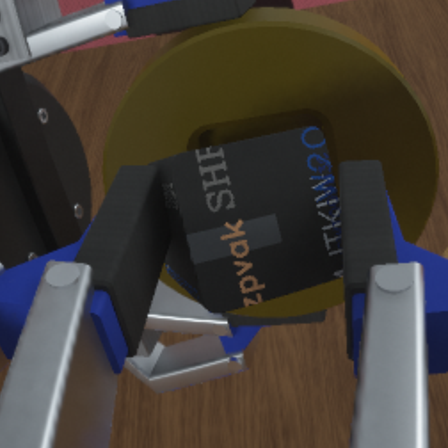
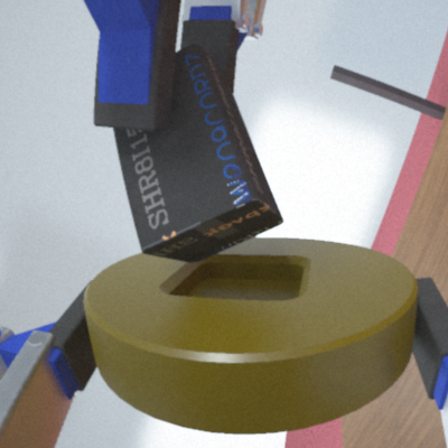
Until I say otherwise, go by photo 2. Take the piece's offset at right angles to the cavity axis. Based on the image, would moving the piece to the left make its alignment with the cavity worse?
Yes
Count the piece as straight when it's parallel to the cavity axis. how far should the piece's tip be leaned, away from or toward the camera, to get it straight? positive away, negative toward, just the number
+28°
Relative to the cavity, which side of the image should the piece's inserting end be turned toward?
Left
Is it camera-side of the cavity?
Yes.
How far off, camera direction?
11 mm too close to the camera.
